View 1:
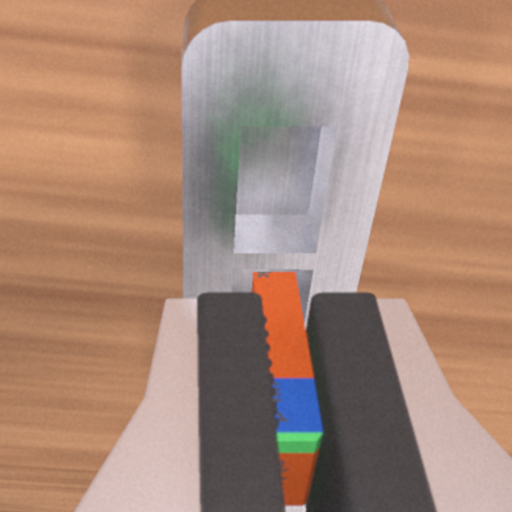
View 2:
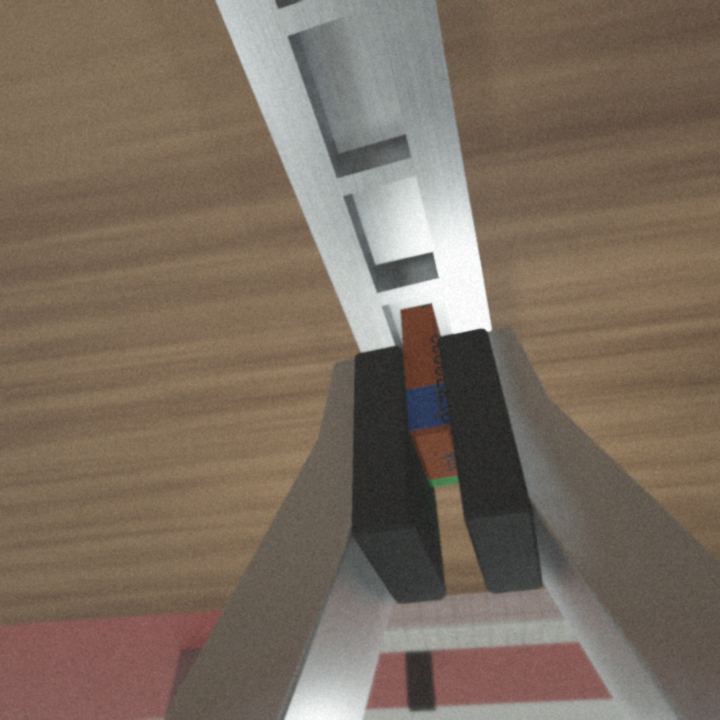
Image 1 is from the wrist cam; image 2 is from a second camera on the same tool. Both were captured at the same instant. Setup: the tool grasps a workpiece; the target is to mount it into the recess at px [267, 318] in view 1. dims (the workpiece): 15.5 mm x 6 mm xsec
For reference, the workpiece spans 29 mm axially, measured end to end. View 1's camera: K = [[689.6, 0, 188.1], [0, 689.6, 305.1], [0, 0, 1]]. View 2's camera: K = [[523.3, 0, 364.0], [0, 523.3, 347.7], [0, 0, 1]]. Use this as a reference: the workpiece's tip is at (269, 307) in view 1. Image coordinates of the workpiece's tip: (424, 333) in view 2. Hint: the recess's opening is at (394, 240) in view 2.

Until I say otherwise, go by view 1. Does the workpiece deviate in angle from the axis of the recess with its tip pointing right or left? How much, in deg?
left, 0.2°
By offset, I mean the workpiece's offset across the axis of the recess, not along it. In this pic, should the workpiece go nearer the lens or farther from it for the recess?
Farther
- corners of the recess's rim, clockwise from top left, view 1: (232, 269), (313, 269), (298, 360), (227, 360)
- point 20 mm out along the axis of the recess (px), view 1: (277, 409)
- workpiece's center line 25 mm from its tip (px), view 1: (286, 448)
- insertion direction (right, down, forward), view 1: [0.00, -0.70, 0.72]
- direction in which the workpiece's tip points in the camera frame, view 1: [0.00, -0.69, 0.72]
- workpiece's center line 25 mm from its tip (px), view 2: (437, 440)
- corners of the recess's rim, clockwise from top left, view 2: (342, 195), (415, 176), (440, 278), (376, 293)
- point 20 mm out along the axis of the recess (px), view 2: (399, 306)
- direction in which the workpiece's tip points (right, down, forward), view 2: [0.00, -0.69, 0.72]
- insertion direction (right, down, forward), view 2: [0.00, -0.69, 0.72]
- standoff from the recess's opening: 12.0 mm
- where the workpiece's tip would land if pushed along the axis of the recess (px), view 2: (419, 294)
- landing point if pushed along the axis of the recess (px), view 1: (263, 256)
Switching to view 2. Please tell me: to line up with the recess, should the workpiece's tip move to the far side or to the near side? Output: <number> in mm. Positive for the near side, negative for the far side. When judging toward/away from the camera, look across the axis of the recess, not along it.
+13.9
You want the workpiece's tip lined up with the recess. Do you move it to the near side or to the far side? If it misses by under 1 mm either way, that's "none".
near side
